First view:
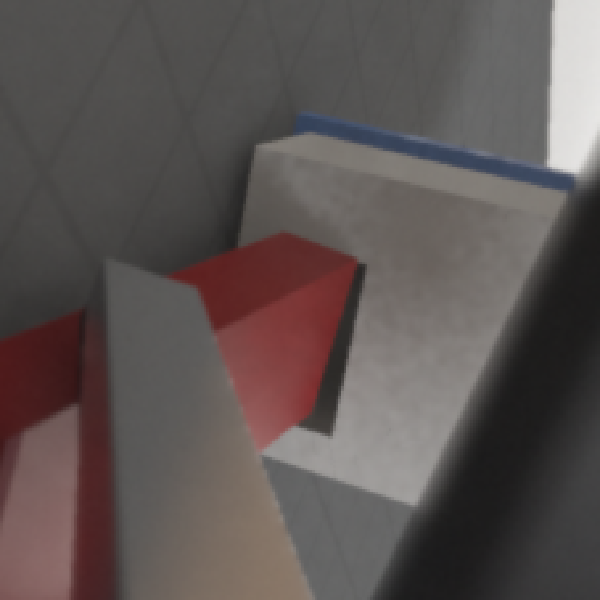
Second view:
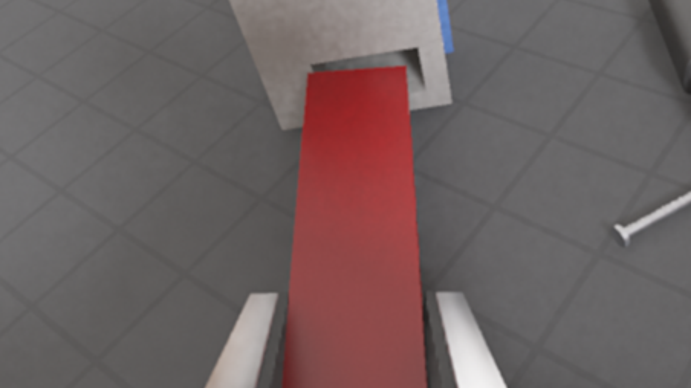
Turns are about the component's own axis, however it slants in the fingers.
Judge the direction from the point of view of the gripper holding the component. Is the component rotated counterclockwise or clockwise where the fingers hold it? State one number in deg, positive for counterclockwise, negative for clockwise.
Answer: 7
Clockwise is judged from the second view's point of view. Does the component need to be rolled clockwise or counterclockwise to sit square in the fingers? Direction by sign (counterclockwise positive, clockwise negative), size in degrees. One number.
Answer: -7
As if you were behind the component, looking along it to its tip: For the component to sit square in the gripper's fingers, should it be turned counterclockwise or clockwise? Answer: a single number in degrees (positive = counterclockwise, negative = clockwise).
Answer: -7
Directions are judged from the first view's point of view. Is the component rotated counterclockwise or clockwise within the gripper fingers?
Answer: counterclockwise
